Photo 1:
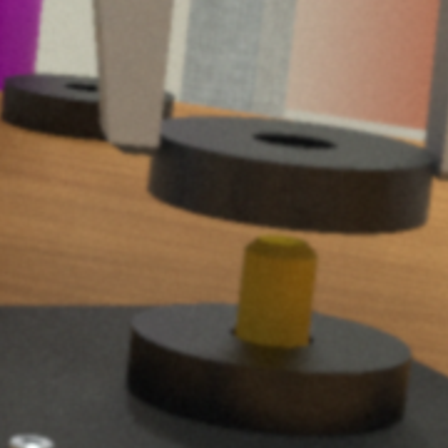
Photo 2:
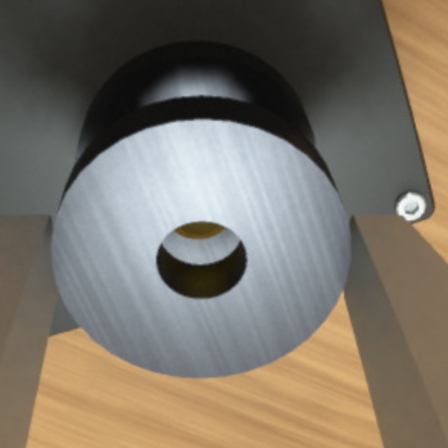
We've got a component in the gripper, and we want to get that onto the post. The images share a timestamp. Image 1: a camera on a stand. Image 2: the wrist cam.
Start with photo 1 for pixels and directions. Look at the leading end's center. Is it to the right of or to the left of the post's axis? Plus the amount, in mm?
0 mm

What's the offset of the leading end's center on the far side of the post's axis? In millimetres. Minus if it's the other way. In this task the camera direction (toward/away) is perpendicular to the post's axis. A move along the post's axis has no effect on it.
+1

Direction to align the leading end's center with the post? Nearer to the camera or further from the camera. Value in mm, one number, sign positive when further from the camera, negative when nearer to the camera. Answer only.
-1

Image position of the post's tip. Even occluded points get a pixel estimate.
(282, 239)

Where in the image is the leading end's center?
(287, 204)

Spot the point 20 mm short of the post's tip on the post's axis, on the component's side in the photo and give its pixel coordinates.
(296, 117)

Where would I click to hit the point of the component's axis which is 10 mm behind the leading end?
(294, 143)

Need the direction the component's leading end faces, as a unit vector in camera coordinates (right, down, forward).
[-0.11, 0.99, 0.13]

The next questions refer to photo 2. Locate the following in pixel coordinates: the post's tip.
(198, 214)

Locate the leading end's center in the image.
(200, 227)

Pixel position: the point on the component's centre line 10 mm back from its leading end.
(201, 259)

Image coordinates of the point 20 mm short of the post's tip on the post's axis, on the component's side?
(200, 278)

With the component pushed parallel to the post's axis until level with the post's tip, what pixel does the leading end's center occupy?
(199, 211)

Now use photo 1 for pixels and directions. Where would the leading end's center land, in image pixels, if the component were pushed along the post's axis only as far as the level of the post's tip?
(283, 239)
